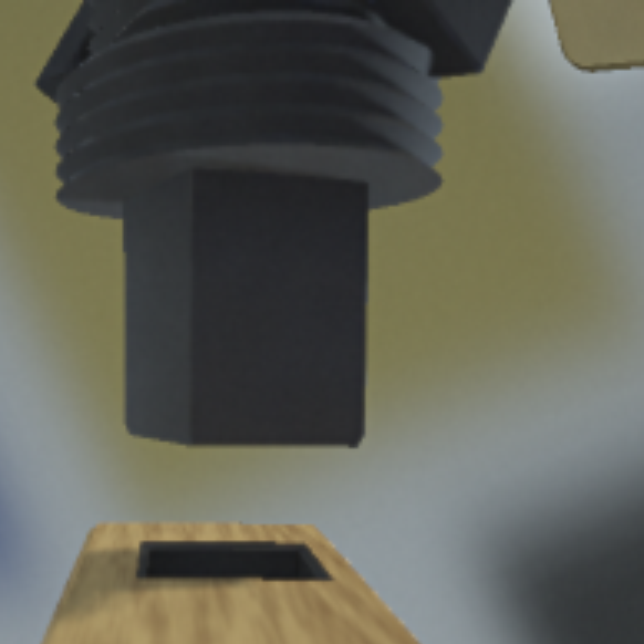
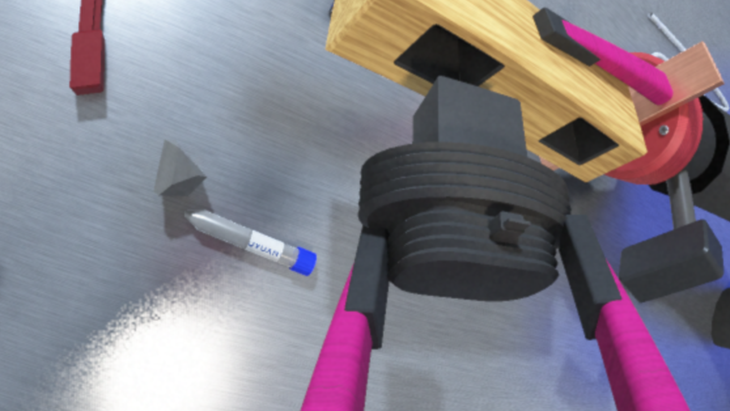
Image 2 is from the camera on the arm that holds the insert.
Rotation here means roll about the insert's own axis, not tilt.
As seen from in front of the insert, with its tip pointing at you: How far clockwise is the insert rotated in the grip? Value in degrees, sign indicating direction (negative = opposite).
-26
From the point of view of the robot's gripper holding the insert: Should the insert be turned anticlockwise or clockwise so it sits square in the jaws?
anticlockwise
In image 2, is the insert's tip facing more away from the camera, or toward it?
away
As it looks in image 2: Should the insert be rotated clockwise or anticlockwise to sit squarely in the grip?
anticlockwise
